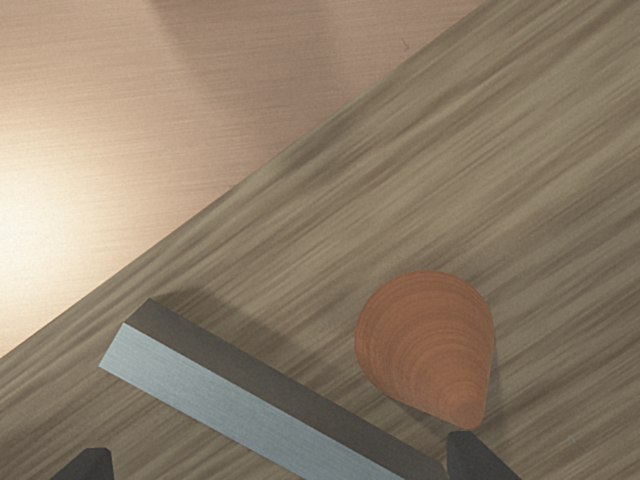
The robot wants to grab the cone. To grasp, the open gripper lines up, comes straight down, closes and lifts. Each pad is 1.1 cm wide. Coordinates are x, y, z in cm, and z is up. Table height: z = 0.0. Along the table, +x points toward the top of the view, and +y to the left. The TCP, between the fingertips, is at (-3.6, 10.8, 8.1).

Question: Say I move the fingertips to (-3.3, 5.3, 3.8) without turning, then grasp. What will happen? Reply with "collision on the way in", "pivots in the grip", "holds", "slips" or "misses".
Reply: holds
